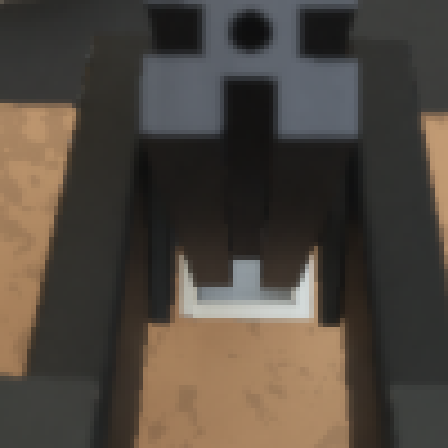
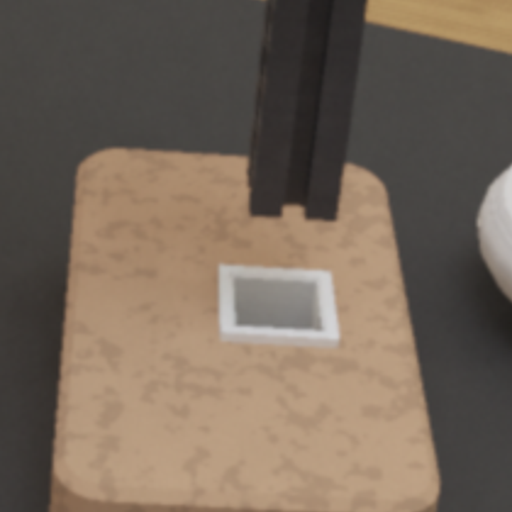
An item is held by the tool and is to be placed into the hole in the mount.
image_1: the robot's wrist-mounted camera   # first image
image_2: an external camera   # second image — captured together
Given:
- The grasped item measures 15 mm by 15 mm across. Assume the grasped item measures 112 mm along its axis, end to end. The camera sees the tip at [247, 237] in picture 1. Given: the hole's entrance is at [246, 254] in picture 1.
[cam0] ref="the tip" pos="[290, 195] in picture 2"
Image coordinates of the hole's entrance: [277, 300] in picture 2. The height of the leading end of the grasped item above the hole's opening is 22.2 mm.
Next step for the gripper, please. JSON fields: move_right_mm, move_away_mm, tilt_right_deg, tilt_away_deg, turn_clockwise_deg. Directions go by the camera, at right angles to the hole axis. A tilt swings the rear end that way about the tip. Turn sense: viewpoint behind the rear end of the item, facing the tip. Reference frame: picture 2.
{"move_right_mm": 0.0, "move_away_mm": 0.0, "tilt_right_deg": 0, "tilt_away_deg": 0, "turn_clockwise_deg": 0}
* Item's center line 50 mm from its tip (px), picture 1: [248, 179]
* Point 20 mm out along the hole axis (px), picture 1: [246, 239]
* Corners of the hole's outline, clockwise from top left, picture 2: [233, 273], [317, 278], [323, 329], [235, 324]
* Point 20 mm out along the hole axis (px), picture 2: [289, 206]
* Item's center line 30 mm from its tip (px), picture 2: [310, 43]
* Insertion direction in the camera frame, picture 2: [-0.10, 0.89, 0.44]
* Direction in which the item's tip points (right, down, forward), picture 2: [-0.10, 0.89, 0.44]
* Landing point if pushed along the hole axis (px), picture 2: [277, 300]
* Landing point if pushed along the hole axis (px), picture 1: [246, 254]
